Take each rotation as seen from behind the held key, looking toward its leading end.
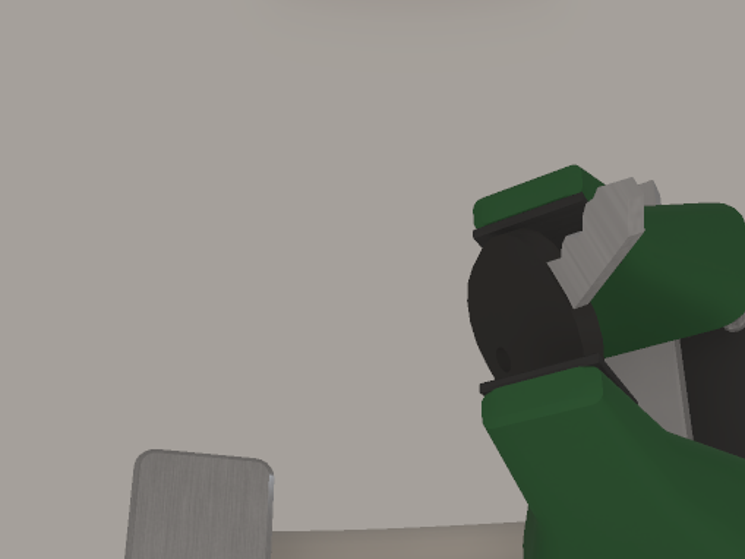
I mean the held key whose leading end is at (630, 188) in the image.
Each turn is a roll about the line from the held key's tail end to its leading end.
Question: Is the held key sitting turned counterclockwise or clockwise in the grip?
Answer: Clockwise

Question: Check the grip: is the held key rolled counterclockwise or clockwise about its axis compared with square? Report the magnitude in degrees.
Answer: Clockwise, 28°
